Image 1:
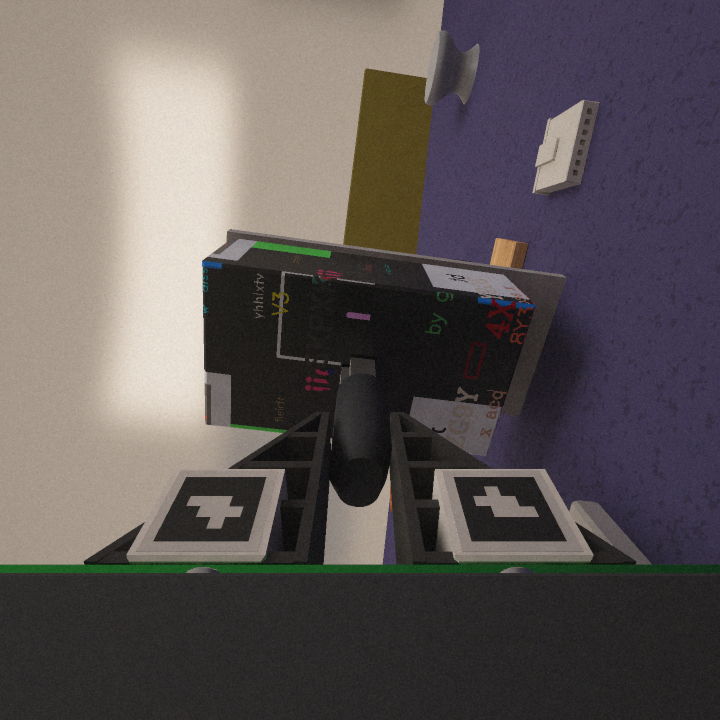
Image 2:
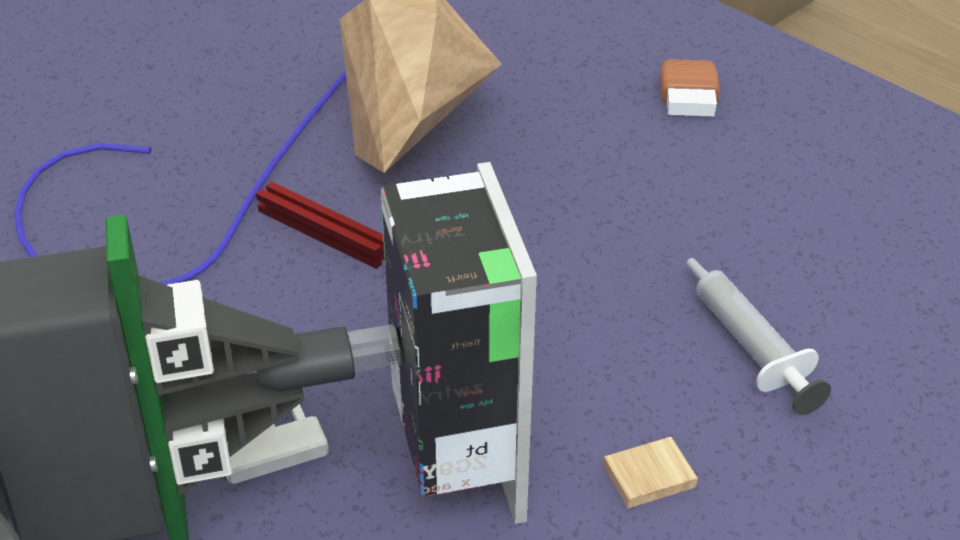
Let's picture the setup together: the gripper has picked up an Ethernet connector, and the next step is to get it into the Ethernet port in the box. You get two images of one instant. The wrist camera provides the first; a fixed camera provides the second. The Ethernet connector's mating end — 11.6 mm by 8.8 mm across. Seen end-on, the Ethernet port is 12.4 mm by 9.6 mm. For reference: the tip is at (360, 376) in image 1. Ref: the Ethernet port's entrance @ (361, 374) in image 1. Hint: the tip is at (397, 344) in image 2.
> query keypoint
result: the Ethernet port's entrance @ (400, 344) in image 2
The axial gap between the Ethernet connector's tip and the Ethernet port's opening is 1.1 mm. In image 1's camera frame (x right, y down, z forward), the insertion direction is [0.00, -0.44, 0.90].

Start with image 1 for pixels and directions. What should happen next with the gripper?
It's lined up and straight, so push it straight in.
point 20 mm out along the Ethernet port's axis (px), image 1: (361, 412)
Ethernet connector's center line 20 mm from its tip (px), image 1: (360, 414)
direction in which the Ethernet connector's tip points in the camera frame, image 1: [0.00, -0.44, 0.90]
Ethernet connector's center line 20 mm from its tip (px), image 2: (334, 354)
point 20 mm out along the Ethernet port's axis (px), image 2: (337, 354)
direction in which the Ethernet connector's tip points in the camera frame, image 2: [0.97, -0.16, 0.18]
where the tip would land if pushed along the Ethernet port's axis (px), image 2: (400, 343)
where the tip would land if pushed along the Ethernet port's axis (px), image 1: (360, 374)
